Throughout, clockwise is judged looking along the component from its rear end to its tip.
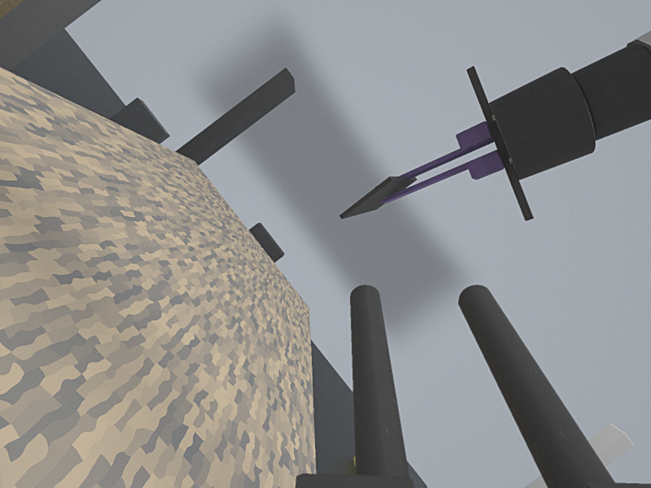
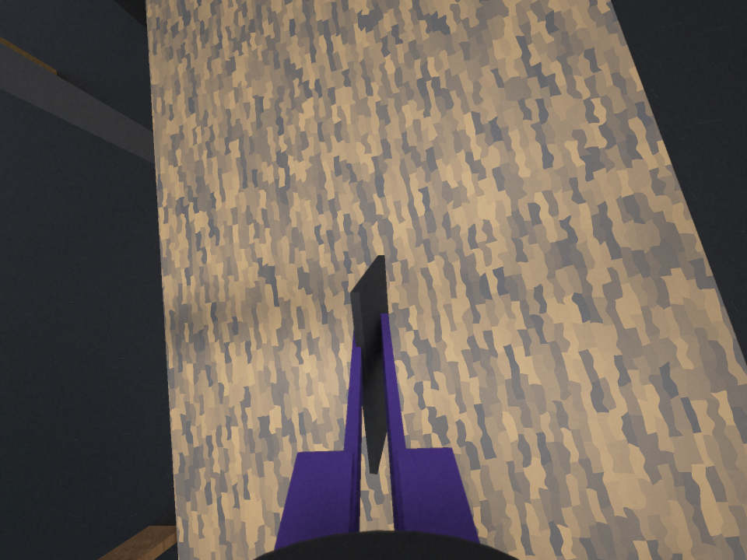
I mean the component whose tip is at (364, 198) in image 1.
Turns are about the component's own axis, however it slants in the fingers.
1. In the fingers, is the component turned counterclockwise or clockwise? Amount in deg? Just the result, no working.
14 degrees clockwise
